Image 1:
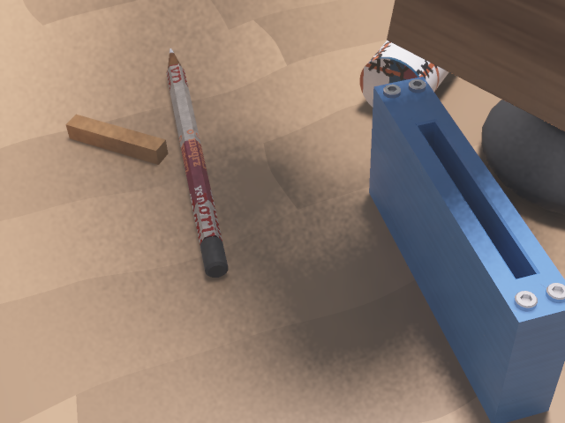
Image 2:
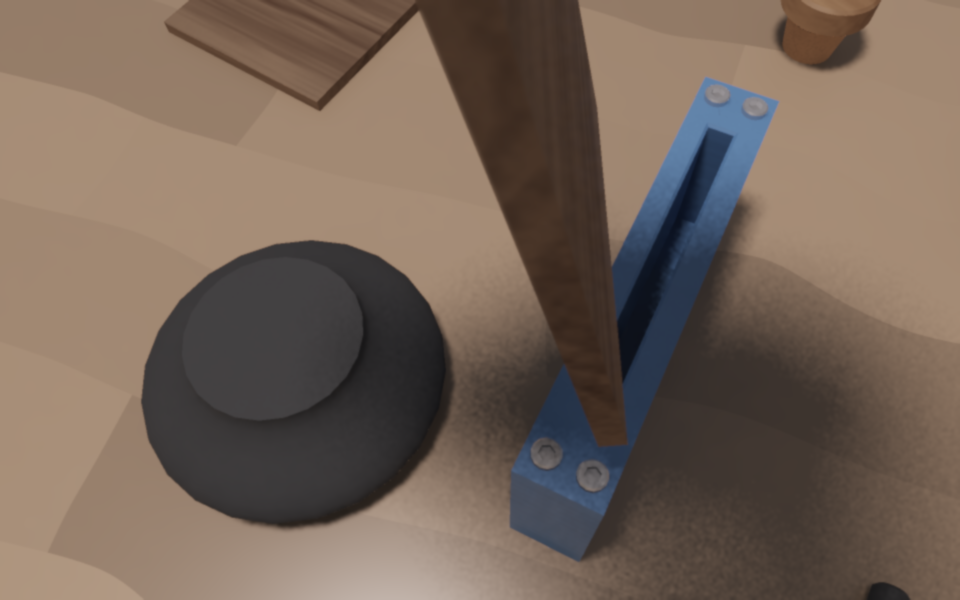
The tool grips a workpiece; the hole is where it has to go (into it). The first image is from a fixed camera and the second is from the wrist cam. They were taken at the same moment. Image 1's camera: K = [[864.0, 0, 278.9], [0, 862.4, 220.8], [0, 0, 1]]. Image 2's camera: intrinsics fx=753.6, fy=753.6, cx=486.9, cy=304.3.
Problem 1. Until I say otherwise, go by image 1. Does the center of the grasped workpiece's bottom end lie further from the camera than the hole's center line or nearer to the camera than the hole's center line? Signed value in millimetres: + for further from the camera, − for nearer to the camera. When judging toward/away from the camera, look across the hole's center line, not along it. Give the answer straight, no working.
+25.0

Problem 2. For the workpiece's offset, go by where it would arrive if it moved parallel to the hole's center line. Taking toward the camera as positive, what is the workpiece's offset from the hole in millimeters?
-25.0 mm

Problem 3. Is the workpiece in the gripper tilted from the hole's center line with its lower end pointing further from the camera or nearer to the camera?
Nearer

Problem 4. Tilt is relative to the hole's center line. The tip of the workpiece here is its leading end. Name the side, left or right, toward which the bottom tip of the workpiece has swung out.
left

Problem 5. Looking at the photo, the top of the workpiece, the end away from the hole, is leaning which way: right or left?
right

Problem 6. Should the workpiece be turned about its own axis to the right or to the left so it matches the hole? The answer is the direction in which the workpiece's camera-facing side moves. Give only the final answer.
Left

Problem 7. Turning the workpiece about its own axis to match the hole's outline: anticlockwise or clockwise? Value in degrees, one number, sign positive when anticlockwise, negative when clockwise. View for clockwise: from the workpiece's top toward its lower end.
-26.7

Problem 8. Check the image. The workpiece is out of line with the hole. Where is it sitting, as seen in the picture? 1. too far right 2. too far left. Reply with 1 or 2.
2

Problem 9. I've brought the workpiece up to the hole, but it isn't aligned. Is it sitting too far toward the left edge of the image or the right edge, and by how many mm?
The left edge, 3.8 mm
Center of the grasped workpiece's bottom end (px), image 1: [475, 82]
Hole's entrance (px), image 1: [471, 191]
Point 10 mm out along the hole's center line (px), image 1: [475, 166]
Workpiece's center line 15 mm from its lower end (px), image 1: [488, 36]
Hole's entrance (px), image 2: [669, 244]
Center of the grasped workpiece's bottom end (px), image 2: [597, 258]
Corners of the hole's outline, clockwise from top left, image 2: [709, 125], [734, 134], [620, 388], [591, 374]
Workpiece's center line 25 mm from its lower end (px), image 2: [578, 175]
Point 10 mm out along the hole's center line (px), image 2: [678, 217]
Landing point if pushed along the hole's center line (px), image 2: [586, 314]
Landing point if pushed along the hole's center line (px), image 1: [467, 138]
